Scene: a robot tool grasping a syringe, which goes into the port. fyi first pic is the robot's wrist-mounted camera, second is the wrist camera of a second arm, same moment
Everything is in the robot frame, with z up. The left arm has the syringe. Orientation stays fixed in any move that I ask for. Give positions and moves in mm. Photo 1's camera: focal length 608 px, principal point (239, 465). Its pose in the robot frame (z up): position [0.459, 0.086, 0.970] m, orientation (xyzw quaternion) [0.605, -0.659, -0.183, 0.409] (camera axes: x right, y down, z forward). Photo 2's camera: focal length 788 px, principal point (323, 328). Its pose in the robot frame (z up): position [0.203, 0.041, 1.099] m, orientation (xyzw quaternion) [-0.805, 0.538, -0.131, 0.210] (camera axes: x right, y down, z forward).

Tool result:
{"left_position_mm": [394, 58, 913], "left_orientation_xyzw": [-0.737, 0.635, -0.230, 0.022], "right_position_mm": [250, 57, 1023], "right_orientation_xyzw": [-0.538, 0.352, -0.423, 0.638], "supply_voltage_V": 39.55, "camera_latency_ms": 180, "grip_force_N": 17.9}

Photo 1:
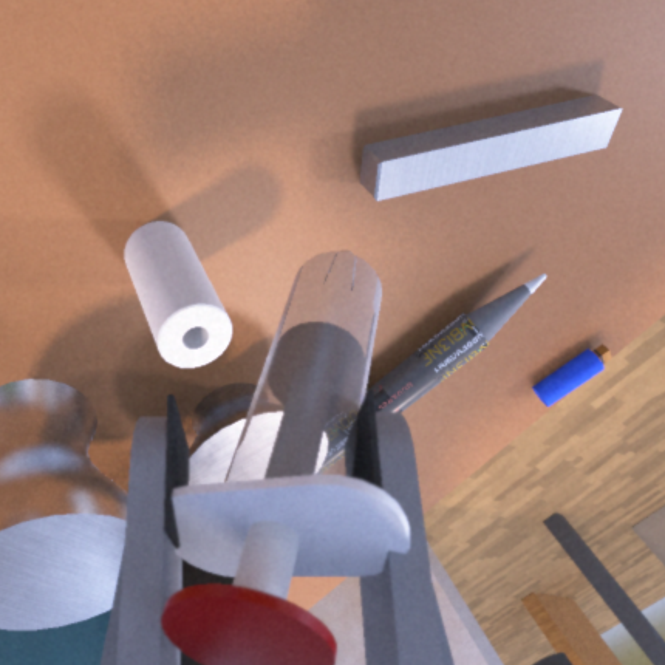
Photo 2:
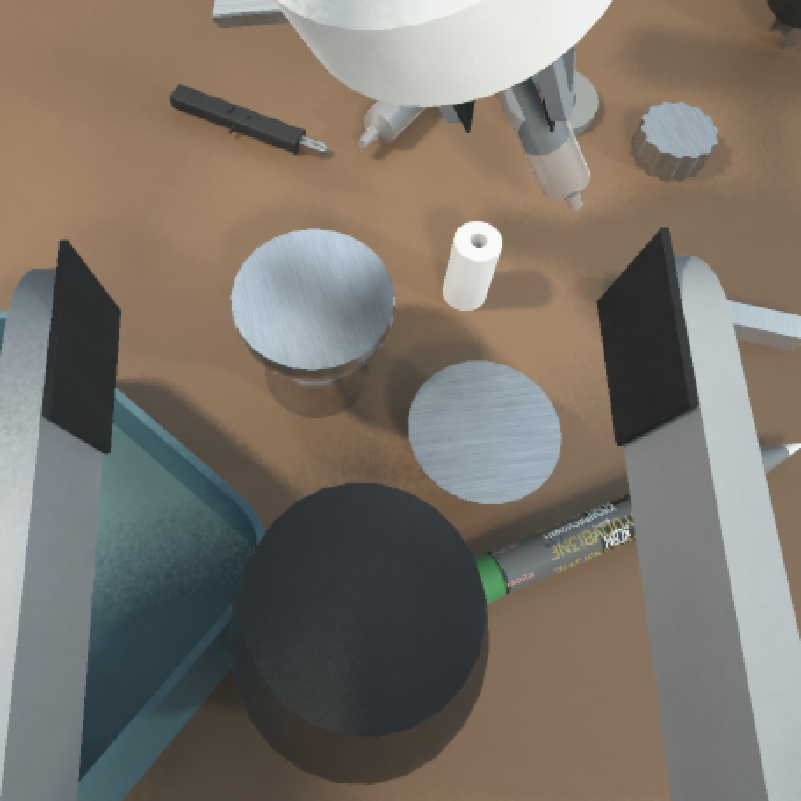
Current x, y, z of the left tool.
[394, 58, 913]
